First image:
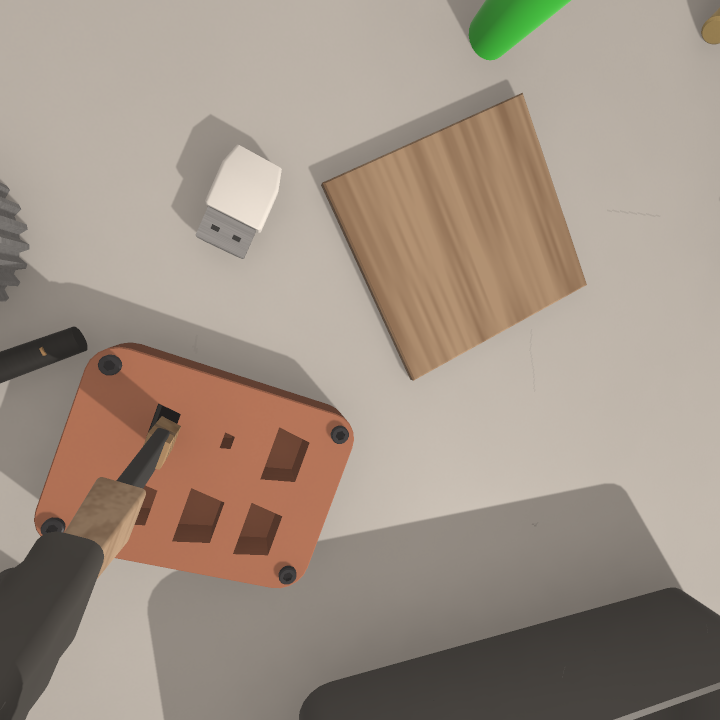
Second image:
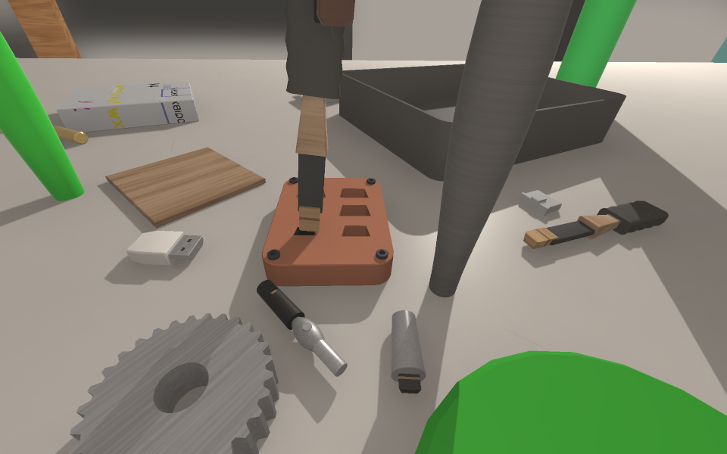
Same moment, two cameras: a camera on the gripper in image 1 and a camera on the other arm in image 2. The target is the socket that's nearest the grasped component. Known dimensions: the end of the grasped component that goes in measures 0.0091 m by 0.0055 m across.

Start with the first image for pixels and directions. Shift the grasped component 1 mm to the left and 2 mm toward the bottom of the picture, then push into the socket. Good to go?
Not yet. That move goes the wrong way. Swing the grasped component's rear end 5° to the right and 4° toward the top of the picture, pivoting on its tip. Move the grasped component 1 mm to the left and 2 mm toward the top of the picture. Then guide it straight in.

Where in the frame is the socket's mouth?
[164, 424]

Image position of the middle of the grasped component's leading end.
[167, 433]

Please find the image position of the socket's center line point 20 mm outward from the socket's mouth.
[148, 447]

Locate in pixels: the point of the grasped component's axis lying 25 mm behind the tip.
[137, 475]

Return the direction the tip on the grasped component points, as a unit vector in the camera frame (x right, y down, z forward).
[-0.17, -0.20, 0.97]

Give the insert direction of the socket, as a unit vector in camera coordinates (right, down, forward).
[-0.25, -0.13, 0.96]

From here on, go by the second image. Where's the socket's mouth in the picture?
[305, 230]

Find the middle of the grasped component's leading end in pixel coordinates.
[309, 227]

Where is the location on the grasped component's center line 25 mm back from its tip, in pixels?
[311, 182]

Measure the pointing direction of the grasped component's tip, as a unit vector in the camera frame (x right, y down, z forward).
[-0.14, 0.76, 0.63]

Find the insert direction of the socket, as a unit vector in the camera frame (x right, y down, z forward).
[-0.04, 0.80, 0.60]

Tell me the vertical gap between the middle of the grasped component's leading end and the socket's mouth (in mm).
1

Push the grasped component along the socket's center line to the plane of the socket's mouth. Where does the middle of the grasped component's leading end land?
[309, 228]

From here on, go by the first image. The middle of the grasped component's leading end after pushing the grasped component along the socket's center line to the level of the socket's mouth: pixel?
[167, 432]

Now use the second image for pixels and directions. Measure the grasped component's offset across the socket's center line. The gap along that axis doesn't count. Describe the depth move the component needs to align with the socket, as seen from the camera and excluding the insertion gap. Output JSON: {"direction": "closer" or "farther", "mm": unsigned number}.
{"direction": "closer", "mm": 1}

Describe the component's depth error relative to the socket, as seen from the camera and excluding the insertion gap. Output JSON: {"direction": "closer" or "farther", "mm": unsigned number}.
{"direction": "farther", "mm": 1}

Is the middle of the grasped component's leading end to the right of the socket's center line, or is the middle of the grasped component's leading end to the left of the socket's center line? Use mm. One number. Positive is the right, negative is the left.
2

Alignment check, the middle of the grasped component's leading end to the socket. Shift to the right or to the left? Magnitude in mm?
2 mm left
